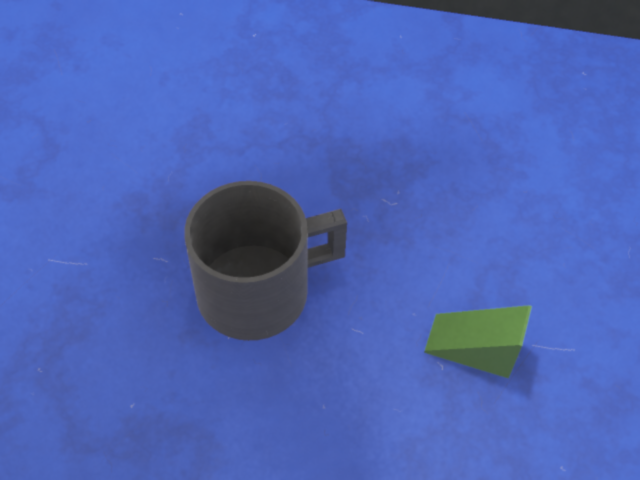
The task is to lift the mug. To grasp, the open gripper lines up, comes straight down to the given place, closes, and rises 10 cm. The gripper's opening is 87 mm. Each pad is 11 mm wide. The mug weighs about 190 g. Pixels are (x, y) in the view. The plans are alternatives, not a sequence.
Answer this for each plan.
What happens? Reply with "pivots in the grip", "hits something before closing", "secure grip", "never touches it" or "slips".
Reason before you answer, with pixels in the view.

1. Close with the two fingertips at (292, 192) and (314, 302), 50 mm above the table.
Way in: clear.
The fingers overlap it by 26 mm from their tips.
Width at the pads: 44 mm
Once gripped, the pads press on it head-on.
Weight: about 190 g
Center of mass: (258, 264), 29 mm horizontally from the middle of where it's gripped
The pads can hold that.
Answer: secure grip

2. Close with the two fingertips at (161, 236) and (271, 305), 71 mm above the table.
Way in: clear.
The fingers overlap it by 5 mm from their tips.
They meet a corner or a slope.
That's too steep for friction to hold.
Answer: slips

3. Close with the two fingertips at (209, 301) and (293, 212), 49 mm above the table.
Way in: clear.
The fingers overlap it by 27 mm from their tips.
Width at the pads: 77 mm
Once gripped, the pads press on it head-on.
Weight: about 190 g
Center of mass: (258, 264), 5 mm horizontally from the middle of where it's gripped
The pads can hold that.
Answer: secure grip

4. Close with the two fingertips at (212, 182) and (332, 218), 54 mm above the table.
Way in: a finger hits the mug at (337, 217).
Answer: hits something before closing

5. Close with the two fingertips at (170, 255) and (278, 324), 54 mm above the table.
Way in: clear.
The fingers overlap it by 23 mm from their tips.
They meet a corner or a slope.
That's too steep for friction to hold.
Answer: slips

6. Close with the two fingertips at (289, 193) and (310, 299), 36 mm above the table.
Way in: clear.
The fingers overlap it by 41 mm from their tips.
Width at the pads: 35 mm
Once gripped, the pads press on it head-on.
Weight: about 190 g
Center of mass: (258, 264), 29 mm horizontally from the middle of where it's gripped
The pads can hold that.
Answer: secure grip
